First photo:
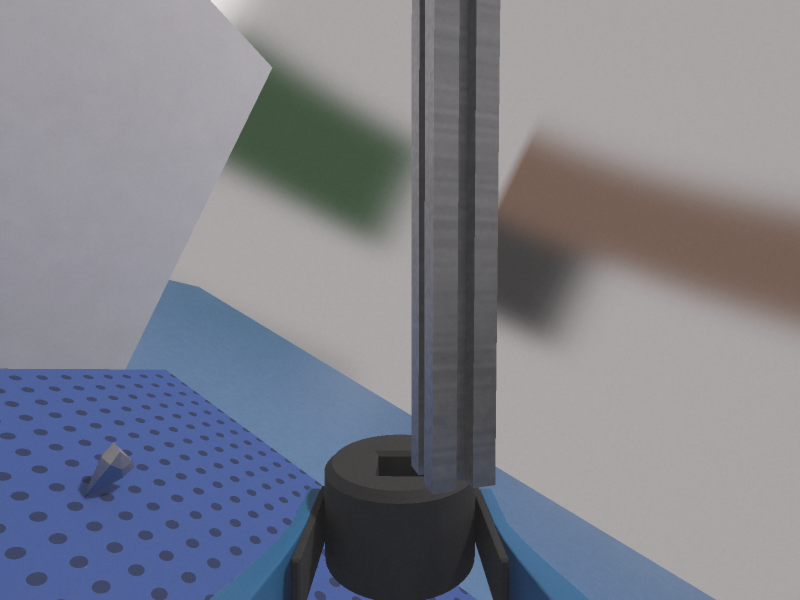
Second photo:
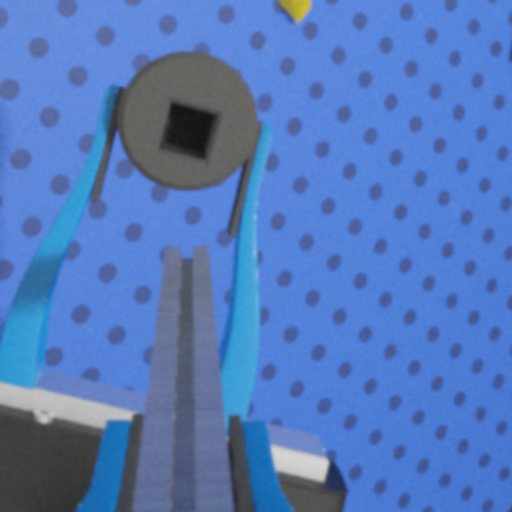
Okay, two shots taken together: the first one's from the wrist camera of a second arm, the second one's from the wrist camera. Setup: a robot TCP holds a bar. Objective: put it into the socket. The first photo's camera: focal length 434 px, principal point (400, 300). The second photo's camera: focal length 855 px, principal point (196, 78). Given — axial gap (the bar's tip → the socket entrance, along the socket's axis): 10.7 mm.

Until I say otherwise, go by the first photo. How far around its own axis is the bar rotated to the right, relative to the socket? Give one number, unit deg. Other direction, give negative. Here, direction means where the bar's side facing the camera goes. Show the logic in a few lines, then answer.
Across its leading end, its midline runs from (421, 478) to (479, 470)
Matched to the socket, that would run from (419, 474) to (483, 475)
So it's rolled about 17° to the right
Answer: +17
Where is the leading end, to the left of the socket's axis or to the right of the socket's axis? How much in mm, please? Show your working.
Leading end at (451, 474), socket at (402, 462)
Gap along the axis ≈ 10.7 mm
Pushed straight in, it lands at (450, 541)
Its miss has a component of 46.7 px to the right
Scale that way ≈ 5.18 px/mm
Offset = 46.7 / 5.18 = 9.0 mm
Answer: 9.0 mm right
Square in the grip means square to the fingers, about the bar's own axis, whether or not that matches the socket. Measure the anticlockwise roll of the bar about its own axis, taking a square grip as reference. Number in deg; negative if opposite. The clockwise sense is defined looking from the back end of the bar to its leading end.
+3
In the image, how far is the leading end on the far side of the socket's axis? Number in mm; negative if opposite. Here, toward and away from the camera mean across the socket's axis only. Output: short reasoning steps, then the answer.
Leading end at (451, 474), socket at (402, 462)
Gap along the axis ≈ 10.7 mm
Pushed straight in, it lands at (450, 541)
Its miss has a component of 74.9 px nearer to the camera
Scale that way ≈ 2.55 px/mm
Offset = 74.9 / 2.55 = 29.4 mm
Answer: -29.4
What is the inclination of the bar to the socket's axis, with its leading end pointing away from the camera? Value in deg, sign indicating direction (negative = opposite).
0
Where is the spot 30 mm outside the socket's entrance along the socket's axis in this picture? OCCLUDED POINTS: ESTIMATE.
(402, 331)
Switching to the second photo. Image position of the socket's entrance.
(187, 131)
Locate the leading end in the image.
(187, 267)
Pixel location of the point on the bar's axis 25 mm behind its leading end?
(187, 298)
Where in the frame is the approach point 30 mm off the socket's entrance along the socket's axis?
(187, 144)
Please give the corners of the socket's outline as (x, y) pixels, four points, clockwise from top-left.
(170, 101), (217, 114), (205, 161), (158, 148)
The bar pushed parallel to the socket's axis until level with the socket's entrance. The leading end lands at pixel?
(188, 256)
